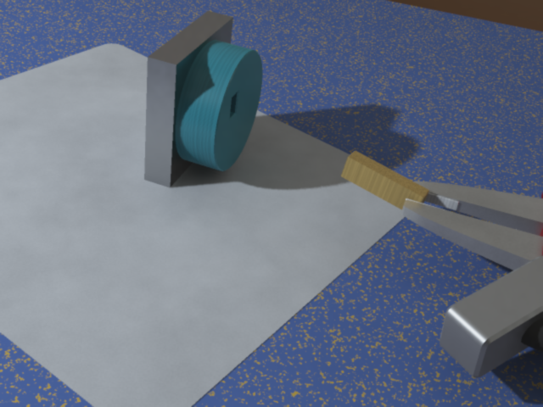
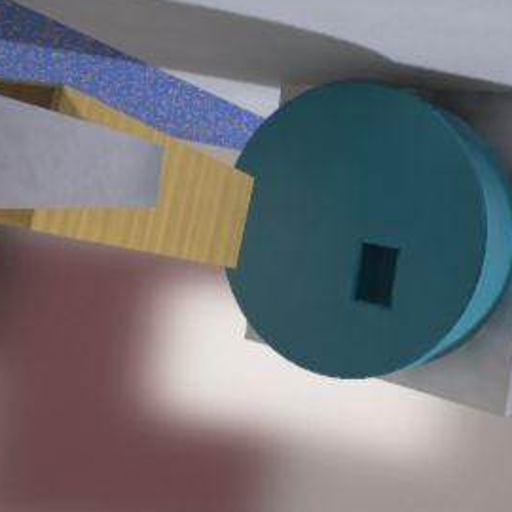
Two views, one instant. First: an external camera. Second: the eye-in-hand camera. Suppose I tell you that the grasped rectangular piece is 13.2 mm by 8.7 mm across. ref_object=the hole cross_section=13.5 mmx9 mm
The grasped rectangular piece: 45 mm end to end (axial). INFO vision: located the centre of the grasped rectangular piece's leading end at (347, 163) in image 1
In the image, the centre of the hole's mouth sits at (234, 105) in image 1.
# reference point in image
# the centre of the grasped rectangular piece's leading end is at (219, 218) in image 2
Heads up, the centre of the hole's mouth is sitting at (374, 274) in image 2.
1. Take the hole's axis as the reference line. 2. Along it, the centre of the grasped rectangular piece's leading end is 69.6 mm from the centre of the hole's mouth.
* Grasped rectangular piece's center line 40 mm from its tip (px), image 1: (413, 199)
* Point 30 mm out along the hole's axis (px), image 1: (284, 120)
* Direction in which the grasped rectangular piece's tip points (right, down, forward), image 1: [-0.83, -0.48, 0.29]
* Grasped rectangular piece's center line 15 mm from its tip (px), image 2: (169, 202)
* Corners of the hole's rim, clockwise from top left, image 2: (361, 242), (397, 248), (388, 307), (352, 299)
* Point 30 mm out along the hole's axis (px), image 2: (306, 275)
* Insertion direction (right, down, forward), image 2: [0.59, 0.09, 0.80]
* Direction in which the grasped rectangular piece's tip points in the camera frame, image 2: [0.40, 0.18, 0.90]
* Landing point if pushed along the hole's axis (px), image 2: (411, 235)
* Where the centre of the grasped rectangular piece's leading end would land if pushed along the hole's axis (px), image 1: (227, 127)
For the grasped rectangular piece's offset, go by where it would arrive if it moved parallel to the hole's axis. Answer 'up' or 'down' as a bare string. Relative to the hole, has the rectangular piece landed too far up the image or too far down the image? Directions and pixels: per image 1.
down
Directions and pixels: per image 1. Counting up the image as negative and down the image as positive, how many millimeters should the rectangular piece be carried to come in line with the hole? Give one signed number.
-13 mm
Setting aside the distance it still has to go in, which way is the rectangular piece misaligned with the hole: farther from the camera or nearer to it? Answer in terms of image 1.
Nearer
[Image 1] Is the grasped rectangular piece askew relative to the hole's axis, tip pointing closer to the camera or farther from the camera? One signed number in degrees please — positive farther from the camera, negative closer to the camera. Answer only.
7
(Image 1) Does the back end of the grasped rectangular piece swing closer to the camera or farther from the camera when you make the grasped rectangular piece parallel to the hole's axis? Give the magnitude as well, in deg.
Farther, 7 degrees
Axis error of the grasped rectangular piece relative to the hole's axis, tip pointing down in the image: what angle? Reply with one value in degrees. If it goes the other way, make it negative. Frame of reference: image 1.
-12
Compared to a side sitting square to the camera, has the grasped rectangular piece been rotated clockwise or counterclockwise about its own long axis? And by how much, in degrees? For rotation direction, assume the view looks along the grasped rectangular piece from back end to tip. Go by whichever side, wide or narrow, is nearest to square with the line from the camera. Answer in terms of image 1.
Counterclockwise, 34 degrees
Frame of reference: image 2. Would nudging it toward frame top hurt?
Yes
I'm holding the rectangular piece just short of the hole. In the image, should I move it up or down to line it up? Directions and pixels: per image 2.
down
